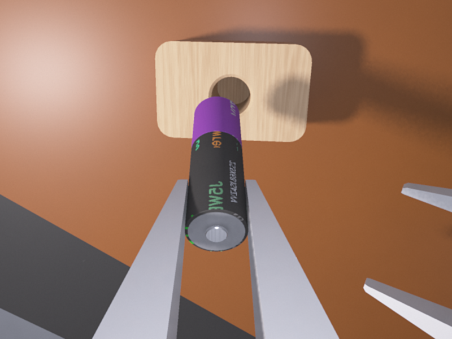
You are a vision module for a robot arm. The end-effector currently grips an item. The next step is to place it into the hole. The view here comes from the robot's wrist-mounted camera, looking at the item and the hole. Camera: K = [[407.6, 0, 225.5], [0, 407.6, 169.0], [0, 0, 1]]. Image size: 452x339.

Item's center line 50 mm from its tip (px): x=216, y=190
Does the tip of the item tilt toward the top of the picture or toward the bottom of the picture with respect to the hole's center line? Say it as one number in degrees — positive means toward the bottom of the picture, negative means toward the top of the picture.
-21
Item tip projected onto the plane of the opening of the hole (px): x=223, y=101
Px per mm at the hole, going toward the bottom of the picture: 1.8
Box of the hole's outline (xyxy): [211, 77, 250, 116]
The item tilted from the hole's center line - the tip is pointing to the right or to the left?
Left
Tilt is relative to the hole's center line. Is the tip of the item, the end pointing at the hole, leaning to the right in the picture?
No
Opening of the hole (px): x=230, y=97
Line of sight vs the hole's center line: 9 degrees
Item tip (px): x=216, y=116
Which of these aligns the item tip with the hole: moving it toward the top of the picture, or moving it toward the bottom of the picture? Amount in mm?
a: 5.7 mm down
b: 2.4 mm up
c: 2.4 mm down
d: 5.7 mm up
b
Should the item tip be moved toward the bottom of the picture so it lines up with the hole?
No
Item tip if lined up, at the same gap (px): x=226, y=111
